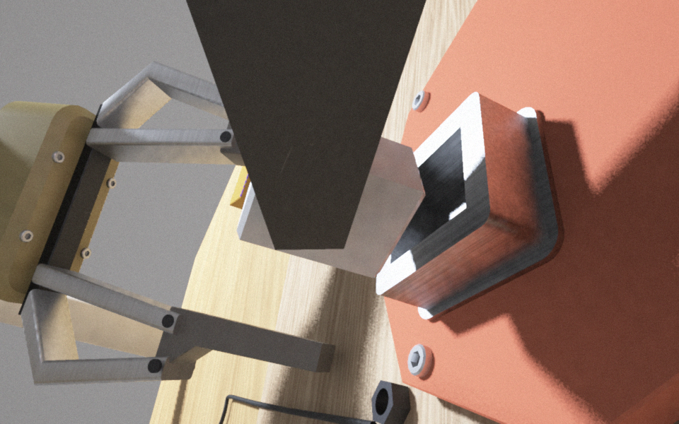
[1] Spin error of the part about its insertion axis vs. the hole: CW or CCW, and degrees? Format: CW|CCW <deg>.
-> CCW 20
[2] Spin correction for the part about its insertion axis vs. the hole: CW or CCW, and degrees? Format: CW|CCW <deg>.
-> CW 20
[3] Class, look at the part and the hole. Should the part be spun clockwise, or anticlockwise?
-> clockwise
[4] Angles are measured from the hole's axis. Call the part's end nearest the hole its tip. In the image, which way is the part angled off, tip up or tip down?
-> Tip up
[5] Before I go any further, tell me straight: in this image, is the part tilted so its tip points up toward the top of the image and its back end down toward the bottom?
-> Yes
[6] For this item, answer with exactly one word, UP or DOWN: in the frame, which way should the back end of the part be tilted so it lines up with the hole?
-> UP
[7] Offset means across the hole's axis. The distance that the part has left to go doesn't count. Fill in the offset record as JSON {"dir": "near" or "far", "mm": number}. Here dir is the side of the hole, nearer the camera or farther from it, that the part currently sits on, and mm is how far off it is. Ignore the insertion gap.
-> {"dir": "near", "mm": 7.1}
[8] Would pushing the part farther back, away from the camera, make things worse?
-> No
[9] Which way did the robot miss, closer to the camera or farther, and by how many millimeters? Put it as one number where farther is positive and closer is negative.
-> -7.1 mm
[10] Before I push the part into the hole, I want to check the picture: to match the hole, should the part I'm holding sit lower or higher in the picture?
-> higher
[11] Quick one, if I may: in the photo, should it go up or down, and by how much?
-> Up, 4.7 mm
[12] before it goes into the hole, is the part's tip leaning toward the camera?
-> yes
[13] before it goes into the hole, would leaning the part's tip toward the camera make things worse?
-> yes
